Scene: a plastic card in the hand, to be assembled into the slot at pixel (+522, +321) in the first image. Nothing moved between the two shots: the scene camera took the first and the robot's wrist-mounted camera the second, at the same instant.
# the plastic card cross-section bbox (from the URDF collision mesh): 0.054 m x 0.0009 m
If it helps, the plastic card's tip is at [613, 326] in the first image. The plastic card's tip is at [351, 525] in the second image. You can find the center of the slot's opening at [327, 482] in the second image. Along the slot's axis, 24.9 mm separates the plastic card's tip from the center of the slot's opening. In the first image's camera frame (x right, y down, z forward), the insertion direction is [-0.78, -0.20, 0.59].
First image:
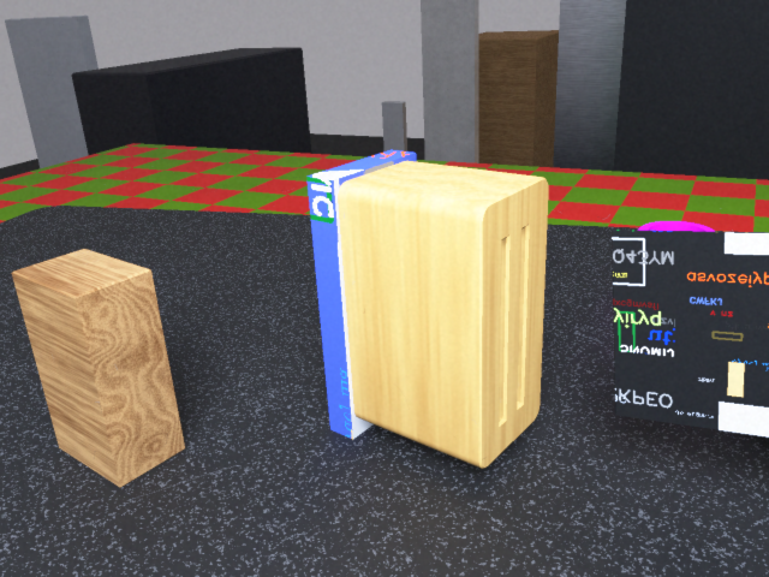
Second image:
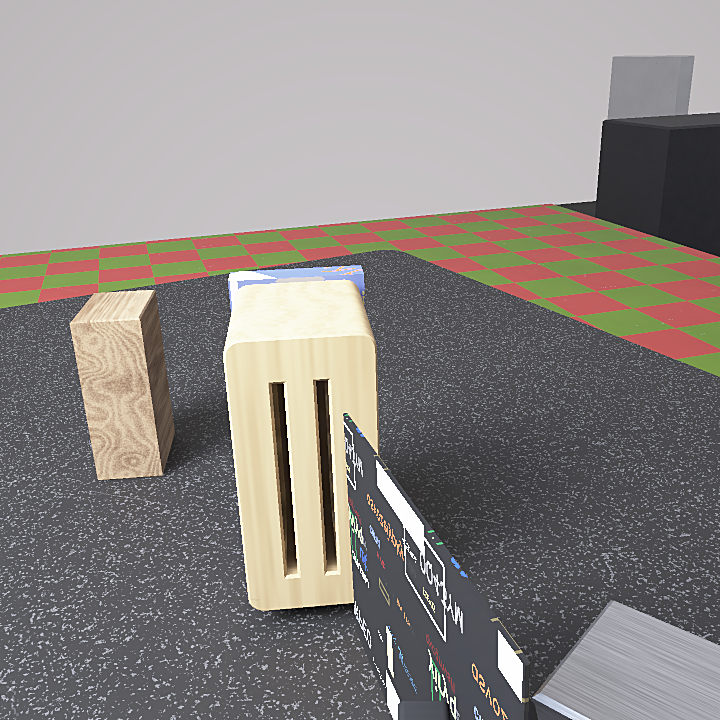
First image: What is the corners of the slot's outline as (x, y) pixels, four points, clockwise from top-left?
[522, 229], [528, 227], [522, 403], [518, 407]
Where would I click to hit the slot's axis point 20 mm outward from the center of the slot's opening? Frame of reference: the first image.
[589, 338]
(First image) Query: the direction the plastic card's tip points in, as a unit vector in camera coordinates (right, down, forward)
[-0.87, -0.06, 0.49]
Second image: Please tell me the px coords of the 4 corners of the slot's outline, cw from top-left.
[316, 382], [328, 381], [337, 572], [327, 573]
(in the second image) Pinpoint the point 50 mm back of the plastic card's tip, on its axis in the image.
[425, 665]
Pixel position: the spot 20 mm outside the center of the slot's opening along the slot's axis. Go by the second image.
[332, 526]
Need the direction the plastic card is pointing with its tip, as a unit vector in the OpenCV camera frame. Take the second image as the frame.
[-0.26, -0.26, 0.93]
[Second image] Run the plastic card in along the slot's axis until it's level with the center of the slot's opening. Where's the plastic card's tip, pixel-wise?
[343, 470]
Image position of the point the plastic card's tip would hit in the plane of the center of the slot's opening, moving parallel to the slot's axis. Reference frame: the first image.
[530, 306]
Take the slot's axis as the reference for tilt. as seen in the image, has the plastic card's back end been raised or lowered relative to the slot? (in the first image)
it's been raised.
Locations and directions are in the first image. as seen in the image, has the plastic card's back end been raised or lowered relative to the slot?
it's been raised.
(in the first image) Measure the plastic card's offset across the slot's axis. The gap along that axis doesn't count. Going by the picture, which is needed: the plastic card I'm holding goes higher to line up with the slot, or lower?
lower
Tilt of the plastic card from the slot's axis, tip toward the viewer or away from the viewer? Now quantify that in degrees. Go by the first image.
Toward, 6°
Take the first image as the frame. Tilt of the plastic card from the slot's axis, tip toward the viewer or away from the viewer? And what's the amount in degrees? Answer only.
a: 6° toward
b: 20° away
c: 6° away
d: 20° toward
a
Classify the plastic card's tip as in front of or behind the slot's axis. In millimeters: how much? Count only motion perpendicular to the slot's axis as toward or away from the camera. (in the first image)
Behind, 2.3 mm
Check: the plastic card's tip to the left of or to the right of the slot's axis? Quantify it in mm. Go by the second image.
Right, 4.4 mm
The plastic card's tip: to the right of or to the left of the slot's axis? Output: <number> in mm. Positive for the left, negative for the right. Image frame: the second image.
-4.4
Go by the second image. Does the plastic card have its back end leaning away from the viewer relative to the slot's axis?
No
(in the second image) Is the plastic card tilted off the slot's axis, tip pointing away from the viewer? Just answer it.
Yes
